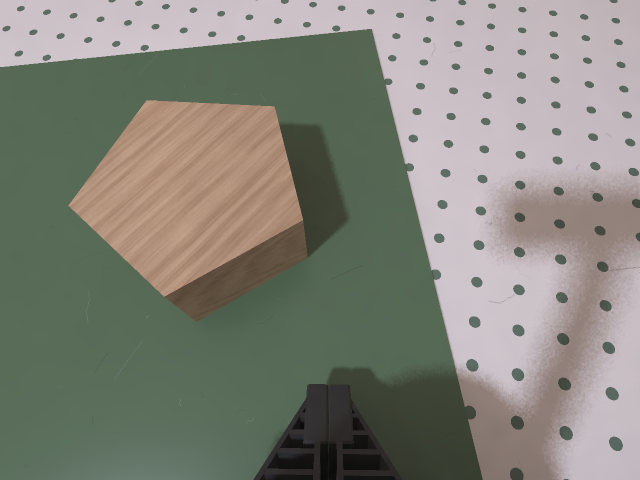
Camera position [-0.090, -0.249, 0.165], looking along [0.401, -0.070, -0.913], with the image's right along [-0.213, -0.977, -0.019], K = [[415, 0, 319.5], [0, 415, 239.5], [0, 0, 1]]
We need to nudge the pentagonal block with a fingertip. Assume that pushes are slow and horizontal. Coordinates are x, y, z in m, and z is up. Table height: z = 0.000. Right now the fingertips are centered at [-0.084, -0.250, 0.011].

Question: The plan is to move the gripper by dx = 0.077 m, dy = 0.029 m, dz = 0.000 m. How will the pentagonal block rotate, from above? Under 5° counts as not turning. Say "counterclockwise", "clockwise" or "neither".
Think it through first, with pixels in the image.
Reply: The push goes from [328, 402] to [219, 223].
In the image, it goes mostly up.
The center of mass is at [205, 203]. Projected to the push's height, it's at [209, 211].
The push's line passes through the center of mass.
Pushing up, through the center of mass, slides it with almost no turn.
Answer: neither

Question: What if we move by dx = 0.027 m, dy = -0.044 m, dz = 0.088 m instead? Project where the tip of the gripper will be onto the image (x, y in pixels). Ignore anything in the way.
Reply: [530, 172]

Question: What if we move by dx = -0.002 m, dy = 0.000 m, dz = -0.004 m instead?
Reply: [329, 407]

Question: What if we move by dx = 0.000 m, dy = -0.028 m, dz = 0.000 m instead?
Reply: [406, 384]

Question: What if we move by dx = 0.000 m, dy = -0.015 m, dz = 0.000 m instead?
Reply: [371, 392]
